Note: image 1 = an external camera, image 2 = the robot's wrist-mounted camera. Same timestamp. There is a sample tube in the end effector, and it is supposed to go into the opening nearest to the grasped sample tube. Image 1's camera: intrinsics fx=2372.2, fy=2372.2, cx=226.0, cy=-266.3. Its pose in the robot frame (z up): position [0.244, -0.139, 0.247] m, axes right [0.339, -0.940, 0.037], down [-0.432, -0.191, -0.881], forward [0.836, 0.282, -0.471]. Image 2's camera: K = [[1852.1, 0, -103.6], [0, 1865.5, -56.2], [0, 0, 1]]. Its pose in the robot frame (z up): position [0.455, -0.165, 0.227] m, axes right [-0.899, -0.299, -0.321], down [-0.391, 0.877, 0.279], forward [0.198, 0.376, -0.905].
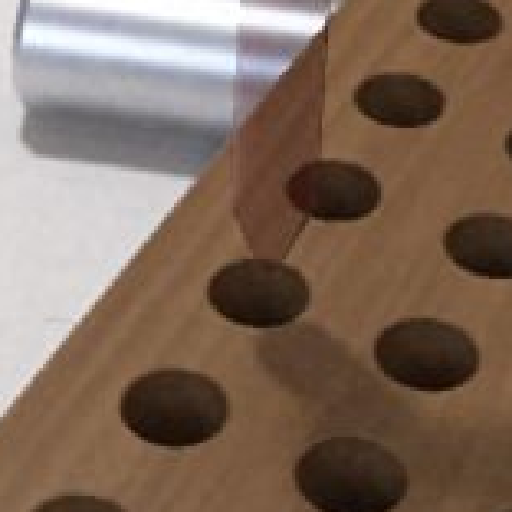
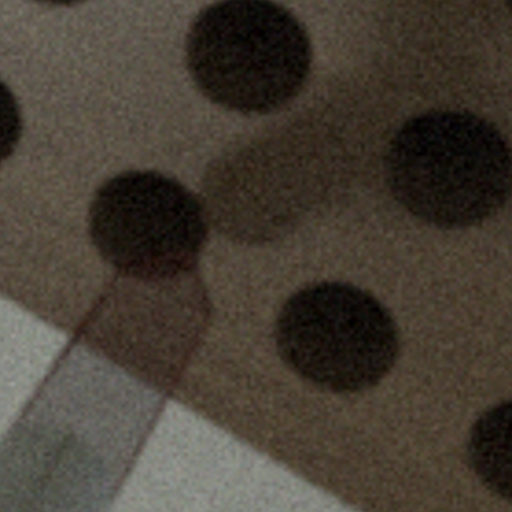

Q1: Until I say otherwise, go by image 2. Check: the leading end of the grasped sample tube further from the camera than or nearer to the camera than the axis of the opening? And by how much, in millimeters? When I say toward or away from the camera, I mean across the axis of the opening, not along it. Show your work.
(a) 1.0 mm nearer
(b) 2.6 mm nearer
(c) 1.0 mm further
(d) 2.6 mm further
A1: Image 2: tip at (183, 262), opening at (146, 226)
Image 1: tip at (268, 265), opening at (259, 290)
Let g be the gap along the axis, d the offset away from image 2's camera, and s the offset to the right in image 2
s ≈ 4.8 mm
In image 2 it looks 1.6 mm out along the axis: 0.46 g + 0.89 d - 0.02 s = 1.6
In image 1 it looks 3.0 mm out along the axis: 0.75 g + 0.2 d - 0.63 s = 3.0
Solving: g = 8.7 mm, d = -2.6 mm
=> b

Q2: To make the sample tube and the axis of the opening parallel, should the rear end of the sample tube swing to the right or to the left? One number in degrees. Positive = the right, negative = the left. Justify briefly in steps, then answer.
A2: Tip at (183, 262)
30 mm back along its center line: (94, 410)
If it were straight, that would be at (119, 416)
The difference has a component of 25.7 px to the left
At about 11.98 px/mm, that's 25.7 / 11.98 = 2.1 mm
Its rear end leans asin(2.1 / 30) = 4° that way, so its tip points to the right
=> 4

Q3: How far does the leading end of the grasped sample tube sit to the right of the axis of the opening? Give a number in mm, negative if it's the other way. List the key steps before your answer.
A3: Tip at (183, 262), opening at (146, 226)
Gap along the axis ≈ 8.7 mm
Pushed straight in, it lands at (198, 226)
Its miss has a component of 47.0 px to the right
Scale that way ≈ 9.76 px/mm
Offset = 47.0 / 9.76 = 4.8 mm
=> 4.8
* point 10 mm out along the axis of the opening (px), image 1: (262, 226)
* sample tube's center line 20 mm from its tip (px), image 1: (277, 123)
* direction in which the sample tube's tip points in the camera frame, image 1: [-0.04, 0.91, 0.40]
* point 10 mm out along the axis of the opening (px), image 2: (127, 268)
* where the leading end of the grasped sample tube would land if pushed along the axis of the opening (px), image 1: (265, 321)

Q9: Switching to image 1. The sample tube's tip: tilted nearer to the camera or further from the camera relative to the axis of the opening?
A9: nearer

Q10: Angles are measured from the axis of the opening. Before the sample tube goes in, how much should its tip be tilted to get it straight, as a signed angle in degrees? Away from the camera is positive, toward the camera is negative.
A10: +4°
